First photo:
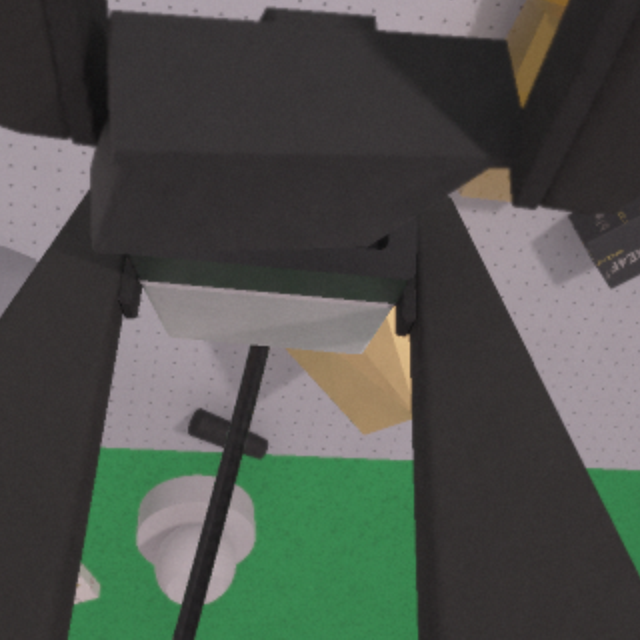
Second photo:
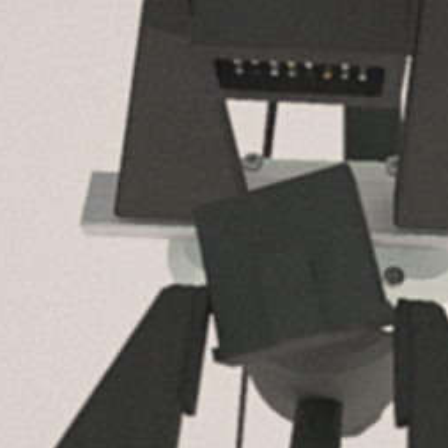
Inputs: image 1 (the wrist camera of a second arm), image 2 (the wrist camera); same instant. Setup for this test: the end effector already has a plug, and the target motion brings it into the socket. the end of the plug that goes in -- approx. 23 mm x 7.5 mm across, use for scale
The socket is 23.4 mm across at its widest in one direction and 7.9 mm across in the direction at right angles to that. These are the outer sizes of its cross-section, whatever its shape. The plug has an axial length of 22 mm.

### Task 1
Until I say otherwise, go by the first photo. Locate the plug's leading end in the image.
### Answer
(236, 206)
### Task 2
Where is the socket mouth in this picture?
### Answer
(274, 202)
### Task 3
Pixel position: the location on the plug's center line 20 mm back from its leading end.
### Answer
(321, 104)
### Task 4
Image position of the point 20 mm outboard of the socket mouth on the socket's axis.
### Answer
(279, 111)
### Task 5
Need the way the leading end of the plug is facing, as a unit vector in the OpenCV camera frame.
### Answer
[-0.32, 0.35, 0.88]
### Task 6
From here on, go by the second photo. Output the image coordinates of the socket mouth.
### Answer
(299, 78)
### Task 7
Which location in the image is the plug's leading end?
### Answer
(275, 192)
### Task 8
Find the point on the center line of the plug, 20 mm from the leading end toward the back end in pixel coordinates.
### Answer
(305, 327)
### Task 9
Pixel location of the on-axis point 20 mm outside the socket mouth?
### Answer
(289, 213)
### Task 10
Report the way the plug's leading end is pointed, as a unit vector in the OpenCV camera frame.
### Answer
[-0.22, -0.94, 0.25]
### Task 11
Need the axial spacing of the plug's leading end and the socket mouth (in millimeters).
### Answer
14.7 mm
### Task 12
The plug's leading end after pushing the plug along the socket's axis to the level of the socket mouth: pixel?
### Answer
(282, 100)
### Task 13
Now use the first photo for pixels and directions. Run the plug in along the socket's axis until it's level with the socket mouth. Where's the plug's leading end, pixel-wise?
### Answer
(240, 258)
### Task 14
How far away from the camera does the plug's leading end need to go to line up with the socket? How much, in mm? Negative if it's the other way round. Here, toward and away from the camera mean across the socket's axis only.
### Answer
5.9
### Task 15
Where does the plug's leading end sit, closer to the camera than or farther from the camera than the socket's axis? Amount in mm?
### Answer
closer, 5.9 mm
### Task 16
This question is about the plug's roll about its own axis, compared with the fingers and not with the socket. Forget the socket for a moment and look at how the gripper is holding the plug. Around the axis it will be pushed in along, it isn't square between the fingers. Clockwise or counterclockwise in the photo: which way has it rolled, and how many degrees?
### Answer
counterclockwise, 14.6 degrees
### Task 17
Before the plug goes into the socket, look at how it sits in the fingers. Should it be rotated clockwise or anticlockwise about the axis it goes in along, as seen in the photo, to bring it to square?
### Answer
It should be rotated clockwise.
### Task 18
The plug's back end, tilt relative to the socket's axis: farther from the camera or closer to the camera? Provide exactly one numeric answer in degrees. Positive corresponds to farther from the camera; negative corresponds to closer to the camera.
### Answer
-2.5
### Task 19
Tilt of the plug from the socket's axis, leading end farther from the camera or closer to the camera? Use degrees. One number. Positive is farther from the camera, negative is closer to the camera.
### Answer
2.5
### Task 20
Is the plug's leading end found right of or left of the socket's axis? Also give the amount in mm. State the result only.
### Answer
left, 3.4 mm
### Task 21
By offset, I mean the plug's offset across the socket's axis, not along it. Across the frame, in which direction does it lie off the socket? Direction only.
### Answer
left
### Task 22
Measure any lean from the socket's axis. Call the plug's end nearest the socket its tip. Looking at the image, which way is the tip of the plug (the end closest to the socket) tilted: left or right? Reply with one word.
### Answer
left
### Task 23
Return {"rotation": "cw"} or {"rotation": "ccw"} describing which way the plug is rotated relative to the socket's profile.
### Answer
{"rotation": "ccw"}
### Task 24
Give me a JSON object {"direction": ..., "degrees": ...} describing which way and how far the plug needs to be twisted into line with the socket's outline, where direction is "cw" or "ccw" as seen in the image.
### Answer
{"direction": "cw", "degrees": 11.5}
